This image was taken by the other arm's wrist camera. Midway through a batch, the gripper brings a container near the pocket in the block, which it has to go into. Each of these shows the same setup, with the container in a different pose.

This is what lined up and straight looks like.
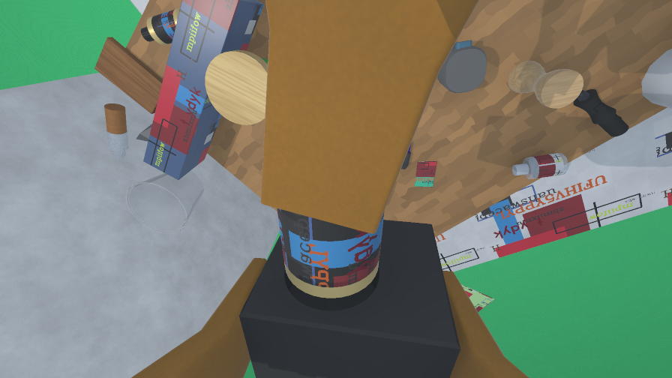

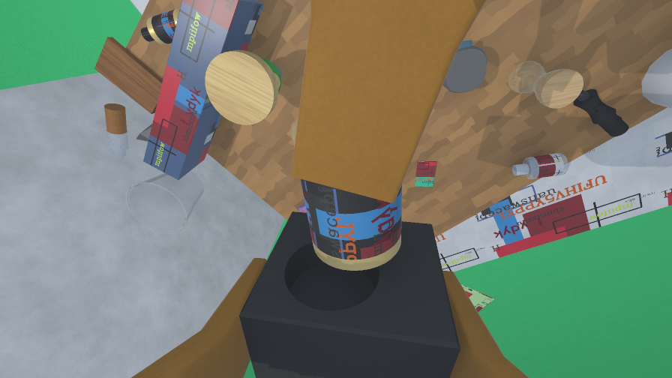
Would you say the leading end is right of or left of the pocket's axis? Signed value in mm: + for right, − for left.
7.0
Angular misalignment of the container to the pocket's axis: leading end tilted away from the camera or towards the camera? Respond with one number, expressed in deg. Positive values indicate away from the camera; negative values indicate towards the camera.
-1
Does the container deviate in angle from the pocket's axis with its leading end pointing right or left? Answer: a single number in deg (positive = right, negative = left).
6
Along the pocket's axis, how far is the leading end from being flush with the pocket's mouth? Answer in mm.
3.4 mm

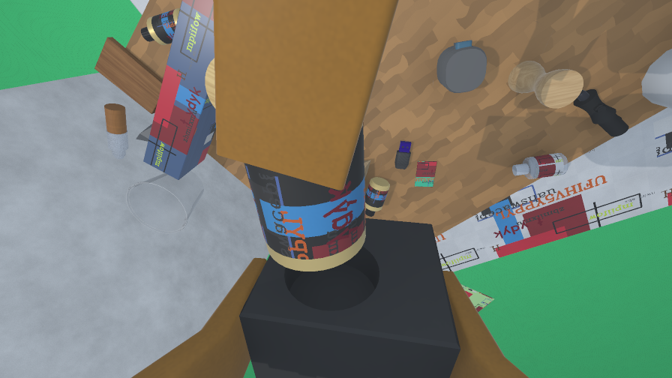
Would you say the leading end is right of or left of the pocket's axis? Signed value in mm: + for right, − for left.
-3.7
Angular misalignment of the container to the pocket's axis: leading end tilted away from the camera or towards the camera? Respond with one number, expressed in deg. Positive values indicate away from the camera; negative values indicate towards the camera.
0
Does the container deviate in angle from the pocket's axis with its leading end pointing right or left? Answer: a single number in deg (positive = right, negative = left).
4
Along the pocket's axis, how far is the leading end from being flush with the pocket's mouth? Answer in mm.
10.4 mm

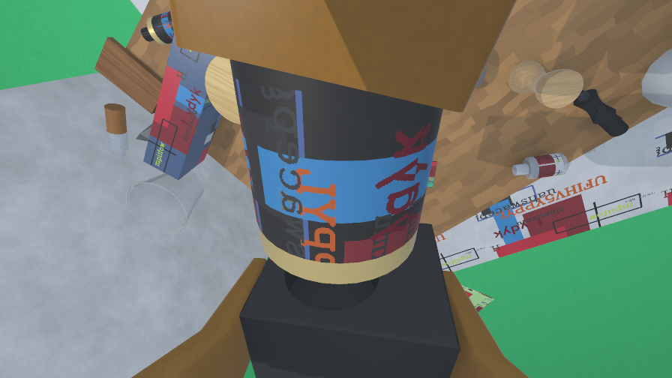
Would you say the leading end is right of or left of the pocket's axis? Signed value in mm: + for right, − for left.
1.2
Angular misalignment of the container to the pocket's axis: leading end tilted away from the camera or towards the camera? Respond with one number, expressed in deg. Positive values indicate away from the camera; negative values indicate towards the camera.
0
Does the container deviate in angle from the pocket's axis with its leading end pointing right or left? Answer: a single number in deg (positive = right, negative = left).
-1
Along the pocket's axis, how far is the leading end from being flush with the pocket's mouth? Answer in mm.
27.9 mm

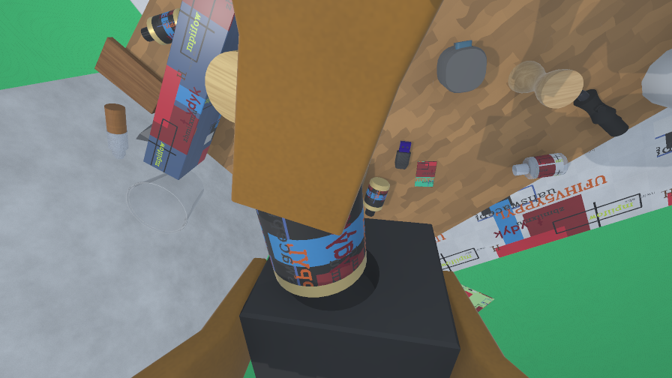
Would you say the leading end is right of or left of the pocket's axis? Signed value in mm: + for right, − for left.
-2.9
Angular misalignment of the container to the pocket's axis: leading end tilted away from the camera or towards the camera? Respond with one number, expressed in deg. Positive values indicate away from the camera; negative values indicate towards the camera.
-2
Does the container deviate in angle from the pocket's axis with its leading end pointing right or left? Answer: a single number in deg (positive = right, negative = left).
6
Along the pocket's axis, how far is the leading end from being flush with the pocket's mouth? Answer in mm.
1.2 mm

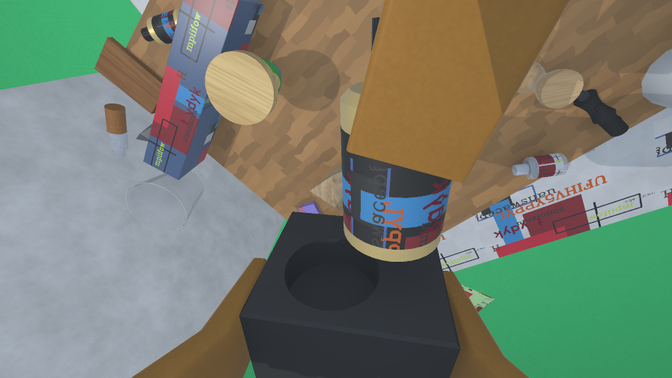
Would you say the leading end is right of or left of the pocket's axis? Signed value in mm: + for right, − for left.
15.3
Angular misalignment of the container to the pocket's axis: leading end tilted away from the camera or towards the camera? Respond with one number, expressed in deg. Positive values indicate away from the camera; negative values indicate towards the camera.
0
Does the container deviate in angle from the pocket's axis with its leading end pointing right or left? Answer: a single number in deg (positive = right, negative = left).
2
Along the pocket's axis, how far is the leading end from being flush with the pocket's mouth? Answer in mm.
9.8 mm

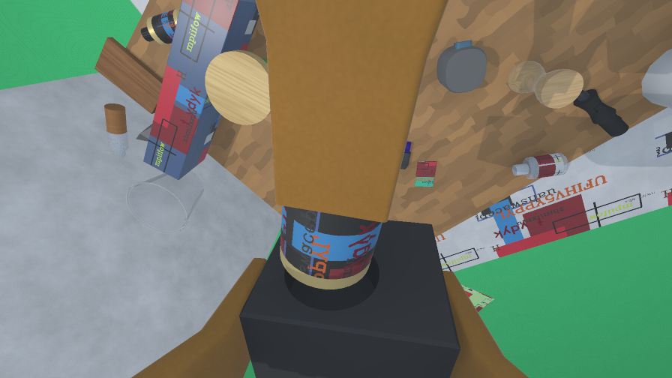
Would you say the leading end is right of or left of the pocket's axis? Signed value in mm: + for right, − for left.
-1.9
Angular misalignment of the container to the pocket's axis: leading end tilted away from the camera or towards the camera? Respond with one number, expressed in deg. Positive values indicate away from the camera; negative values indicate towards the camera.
2
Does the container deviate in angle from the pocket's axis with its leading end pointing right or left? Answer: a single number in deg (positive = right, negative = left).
-9
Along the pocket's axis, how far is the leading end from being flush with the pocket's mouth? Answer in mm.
1.8 mm

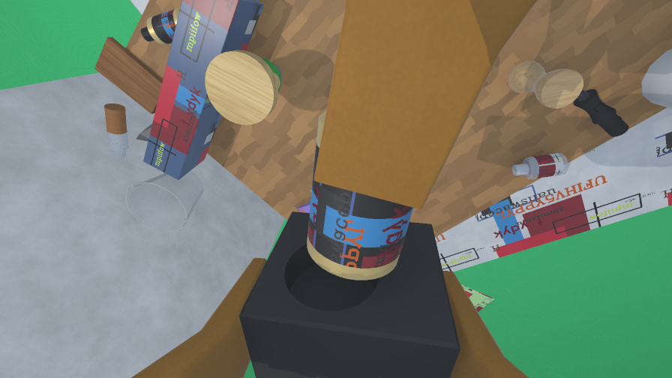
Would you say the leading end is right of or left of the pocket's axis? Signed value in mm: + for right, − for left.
5.4
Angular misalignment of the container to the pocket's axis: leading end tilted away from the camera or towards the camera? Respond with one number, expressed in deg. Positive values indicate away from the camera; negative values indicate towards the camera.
-4
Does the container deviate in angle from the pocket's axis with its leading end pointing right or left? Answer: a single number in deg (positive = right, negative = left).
-7
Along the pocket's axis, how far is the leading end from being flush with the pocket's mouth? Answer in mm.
4.1 mm
